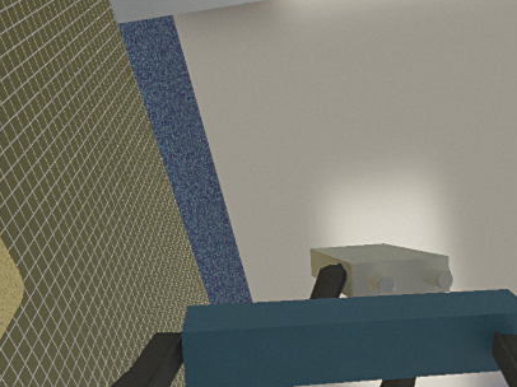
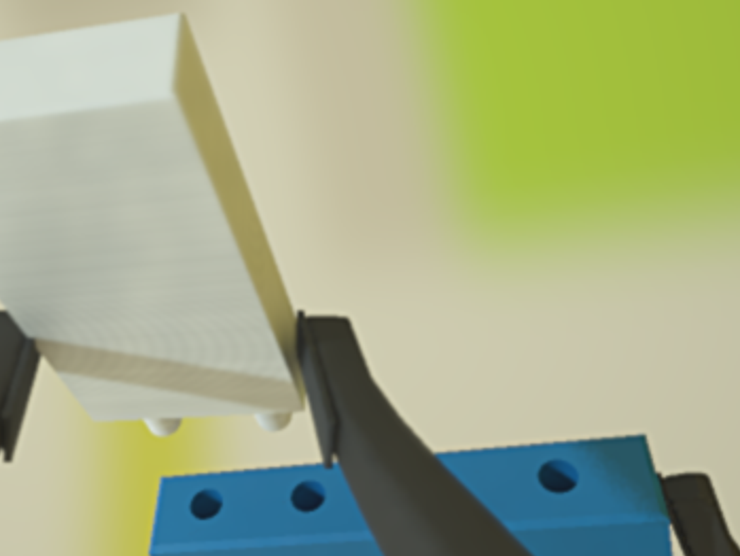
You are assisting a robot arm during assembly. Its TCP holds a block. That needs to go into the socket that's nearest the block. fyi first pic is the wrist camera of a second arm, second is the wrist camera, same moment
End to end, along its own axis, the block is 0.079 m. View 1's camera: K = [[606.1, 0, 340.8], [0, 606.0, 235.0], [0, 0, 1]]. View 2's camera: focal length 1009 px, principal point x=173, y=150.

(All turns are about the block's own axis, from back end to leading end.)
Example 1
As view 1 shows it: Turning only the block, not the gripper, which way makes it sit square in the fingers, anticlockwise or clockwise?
clockwise
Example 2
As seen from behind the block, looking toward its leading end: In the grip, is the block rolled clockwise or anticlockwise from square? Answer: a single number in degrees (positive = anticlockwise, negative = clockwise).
-4
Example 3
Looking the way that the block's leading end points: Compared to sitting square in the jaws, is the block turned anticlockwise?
no
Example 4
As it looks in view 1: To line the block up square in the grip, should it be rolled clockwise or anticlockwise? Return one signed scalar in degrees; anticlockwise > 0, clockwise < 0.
-4
